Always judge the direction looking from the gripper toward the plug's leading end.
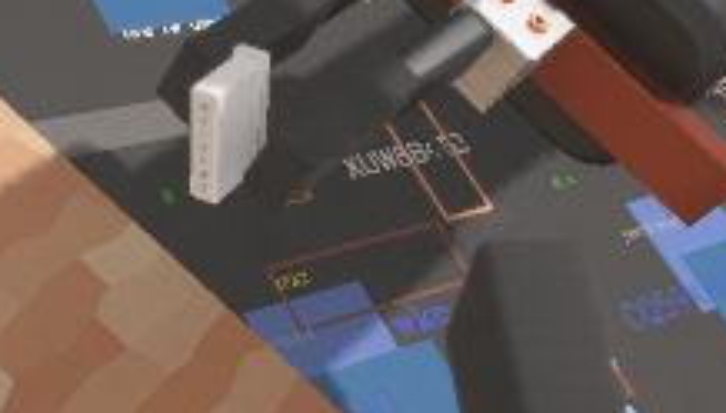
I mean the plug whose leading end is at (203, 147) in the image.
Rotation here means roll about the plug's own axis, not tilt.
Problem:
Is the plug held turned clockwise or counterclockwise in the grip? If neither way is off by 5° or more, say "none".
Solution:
Clockwise
